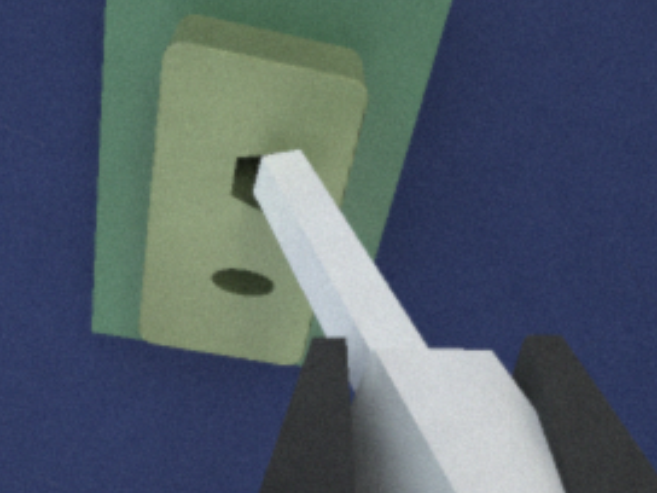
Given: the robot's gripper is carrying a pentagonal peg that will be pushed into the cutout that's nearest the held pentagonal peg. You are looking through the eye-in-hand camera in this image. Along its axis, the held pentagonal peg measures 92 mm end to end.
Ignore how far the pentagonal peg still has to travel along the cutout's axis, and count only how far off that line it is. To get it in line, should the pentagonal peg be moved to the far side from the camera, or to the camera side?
To the far side from the camera, 3 mm.

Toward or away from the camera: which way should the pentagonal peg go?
Away from the camera

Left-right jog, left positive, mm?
4 mm

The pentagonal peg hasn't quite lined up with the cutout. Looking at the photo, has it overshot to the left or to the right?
It has overshot to the right.

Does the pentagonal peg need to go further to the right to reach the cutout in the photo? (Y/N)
N

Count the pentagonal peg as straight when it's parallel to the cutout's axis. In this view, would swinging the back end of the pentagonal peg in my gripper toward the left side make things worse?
No

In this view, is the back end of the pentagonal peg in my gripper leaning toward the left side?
No

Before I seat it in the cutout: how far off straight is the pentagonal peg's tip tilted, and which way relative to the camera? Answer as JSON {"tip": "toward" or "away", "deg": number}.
{"tip": "toward", "deg": 3}
